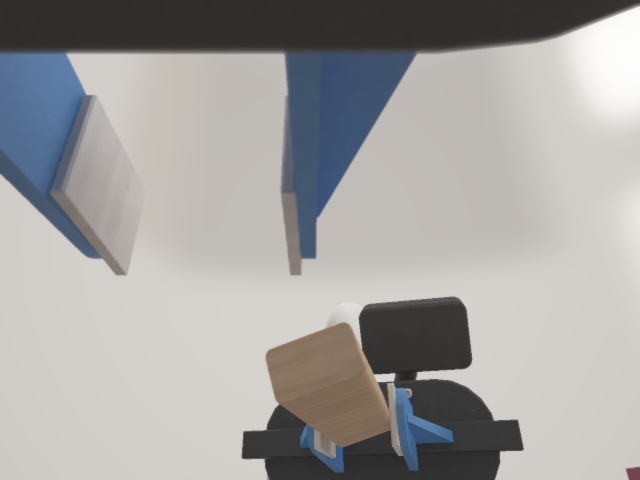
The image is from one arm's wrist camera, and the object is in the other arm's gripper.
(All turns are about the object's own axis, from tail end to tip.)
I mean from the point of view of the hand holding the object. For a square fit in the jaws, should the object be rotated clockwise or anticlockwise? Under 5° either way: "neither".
anticlockwise
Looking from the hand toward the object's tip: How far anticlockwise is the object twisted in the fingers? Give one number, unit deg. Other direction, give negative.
-17
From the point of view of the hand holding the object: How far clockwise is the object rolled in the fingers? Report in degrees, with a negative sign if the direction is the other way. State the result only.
17
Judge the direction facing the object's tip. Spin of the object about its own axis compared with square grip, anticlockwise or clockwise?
anticlockwise
